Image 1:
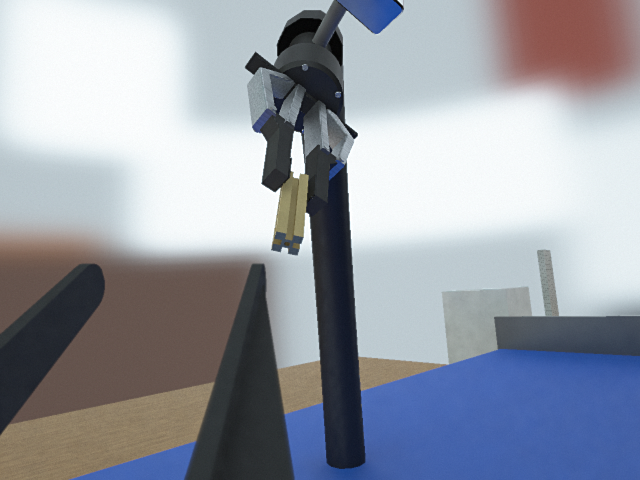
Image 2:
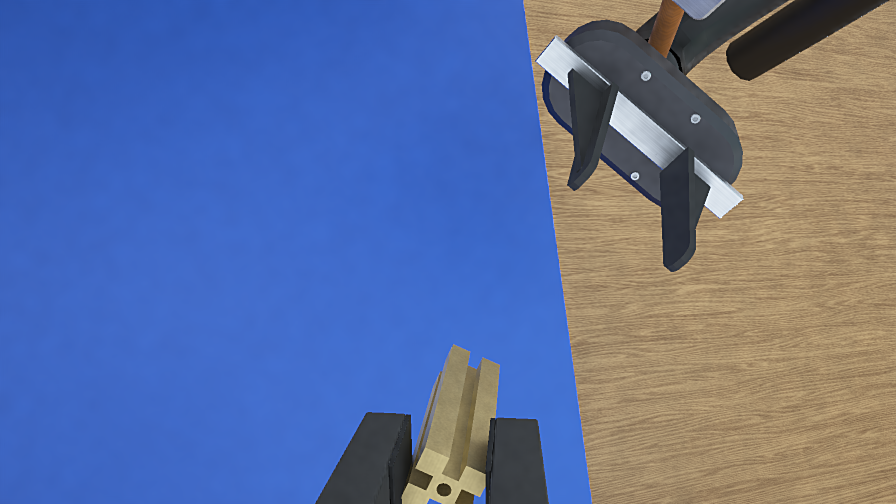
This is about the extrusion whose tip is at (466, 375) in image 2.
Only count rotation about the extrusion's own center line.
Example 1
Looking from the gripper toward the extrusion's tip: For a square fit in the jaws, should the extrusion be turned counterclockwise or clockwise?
counterclockwise
